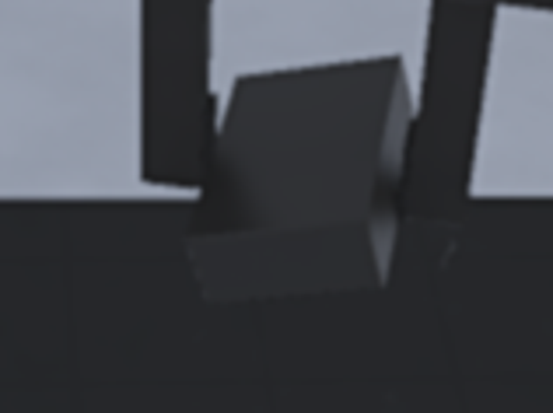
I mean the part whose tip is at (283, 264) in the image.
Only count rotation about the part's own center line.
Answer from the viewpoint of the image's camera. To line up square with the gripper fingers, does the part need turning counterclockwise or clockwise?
Clockwise
